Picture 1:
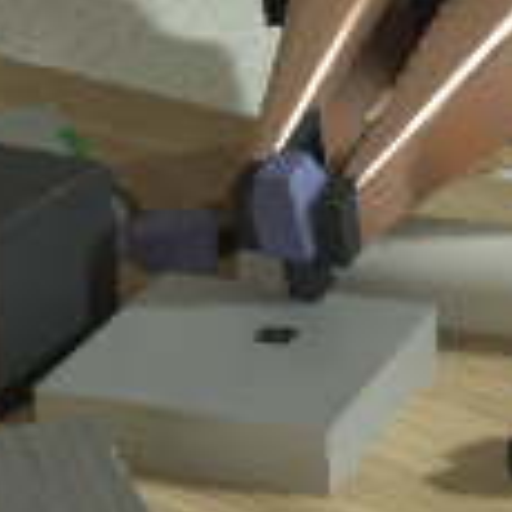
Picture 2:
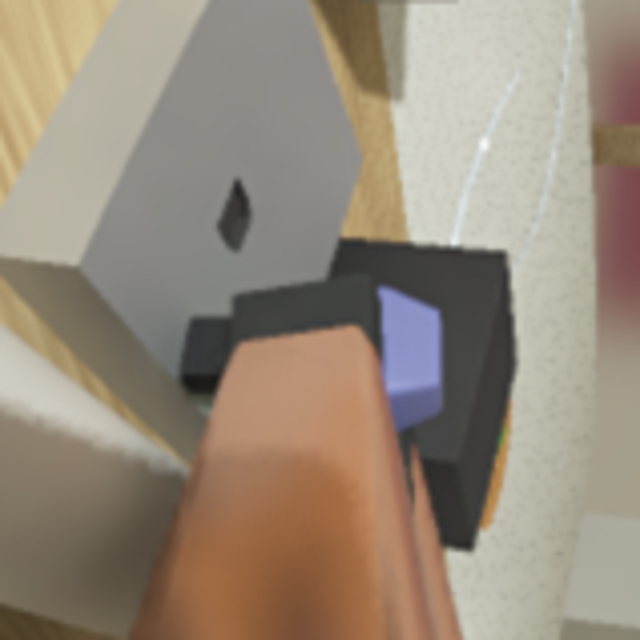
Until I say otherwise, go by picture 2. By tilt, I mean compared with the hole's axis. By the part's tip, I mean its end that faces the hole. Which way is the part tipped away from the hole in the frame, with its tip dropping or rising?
dropping
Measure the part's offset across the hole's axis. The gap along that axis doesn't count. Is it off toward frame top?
No
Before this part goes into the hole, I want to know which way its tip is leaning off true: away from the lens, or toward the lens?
Toward the lens
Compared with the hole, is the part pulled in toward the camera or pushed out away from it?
Pulled in
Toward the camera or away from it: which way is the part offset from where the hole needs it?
Toward
